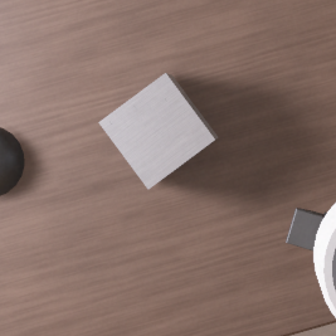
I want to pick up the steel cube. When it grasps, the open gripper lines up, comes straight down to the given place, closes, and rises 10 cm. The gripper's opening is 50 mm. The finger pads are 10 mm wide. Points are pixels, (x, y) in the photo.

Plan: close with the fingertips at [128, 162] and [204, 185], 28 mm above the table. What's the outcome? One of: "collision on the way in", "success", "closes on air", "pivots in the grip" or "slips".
collision on the way in
